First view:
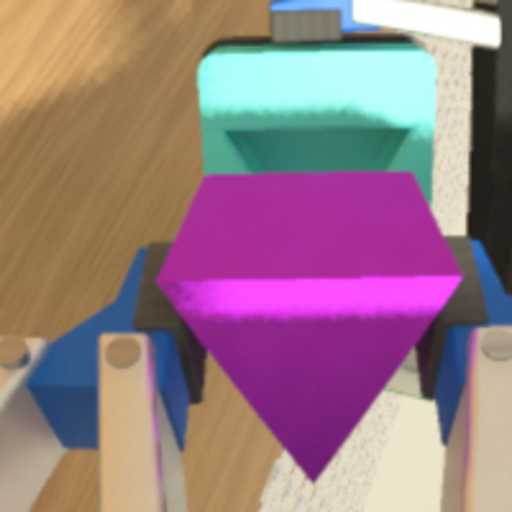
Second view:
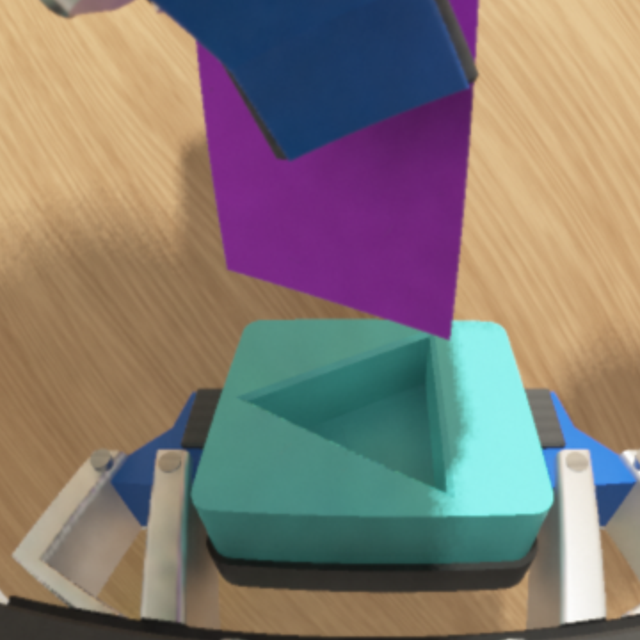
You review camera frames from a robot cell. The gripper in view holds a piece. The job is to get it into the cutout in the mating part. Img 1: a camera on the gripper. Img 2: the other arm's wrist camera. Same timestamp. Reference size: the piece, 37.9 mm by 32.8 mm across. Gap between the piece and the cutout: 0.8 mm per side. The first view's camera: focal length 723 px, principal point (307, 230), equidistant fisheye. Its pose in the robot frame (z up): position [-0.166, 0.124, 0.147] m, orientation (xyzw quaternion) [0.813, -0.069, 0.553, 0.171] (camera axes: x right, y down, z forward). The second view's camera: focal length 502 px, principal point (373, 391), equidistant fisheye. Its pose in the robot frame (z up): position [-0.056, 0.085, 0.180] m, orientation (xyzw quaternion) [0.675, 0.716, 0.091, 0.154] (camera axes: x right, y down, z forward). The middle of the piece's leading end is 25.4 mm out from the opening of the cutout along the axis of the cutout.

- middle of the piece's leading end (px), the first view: (309, 228)
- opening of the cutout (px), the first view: (319, 182)
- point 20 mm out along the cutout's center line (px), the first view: (321, 212)
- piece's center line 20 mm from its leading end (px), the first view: (309, 273)
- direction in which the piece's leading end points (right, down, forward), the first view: [0.00, -0.36, 0.93]
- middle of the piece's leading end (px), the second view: (365, 266)
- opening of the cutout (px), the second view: (373, 398)
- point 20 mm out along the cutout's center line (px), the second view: (373, 304)
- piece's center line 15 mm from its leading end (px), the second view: (364, 173)
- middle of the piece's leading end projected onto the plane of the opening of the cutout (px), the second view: (366, 389)
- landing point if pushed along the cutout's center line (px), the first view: (308, 187)

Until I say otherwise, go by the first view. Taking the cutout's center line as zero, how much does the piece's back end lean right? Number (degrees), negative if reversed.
0

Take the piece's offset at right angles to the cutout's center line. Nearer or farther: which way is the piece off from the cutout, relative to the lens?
Farther
